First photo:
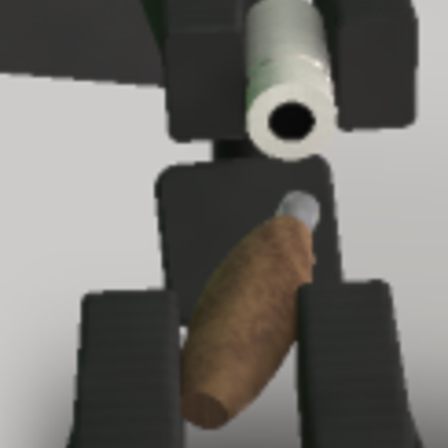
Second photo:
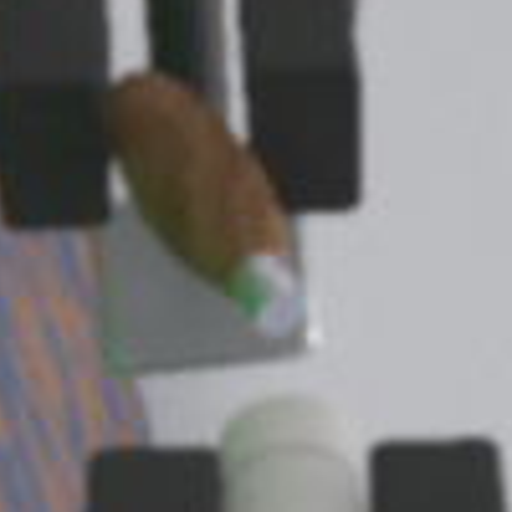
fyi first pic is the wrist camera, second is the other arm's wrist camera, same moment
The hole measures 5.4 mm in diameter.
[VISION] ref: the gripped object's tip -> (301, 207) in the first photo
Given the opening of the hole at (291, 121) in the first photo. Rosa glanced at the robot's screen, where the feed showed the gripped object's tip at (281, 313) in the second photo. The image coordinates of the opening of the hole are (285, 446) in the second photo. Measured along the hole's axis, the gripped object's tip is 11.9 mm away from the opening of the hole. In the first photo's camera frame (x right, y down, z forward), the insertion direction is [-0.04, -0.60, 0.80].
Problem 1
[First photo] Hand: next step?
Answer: Swing the gripped object's back end 20 deg right and 2 deg to the near side, pivoting on its tip. Shift the gripped object 0.0044 m to the near side. Then guide it straight in.
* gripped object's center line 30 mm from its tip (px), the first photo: (218, 377)
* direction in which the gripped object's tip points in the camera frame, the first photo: [0.29, -0.62, 0.72]
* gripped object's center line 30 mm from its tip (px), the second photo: (152, 122)
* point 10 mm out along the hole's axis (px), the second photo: (278, 370)
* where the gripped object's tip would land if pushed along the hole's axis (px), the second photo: (290, 403)
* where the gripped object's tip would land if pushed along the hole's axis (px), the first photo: (296, 152)
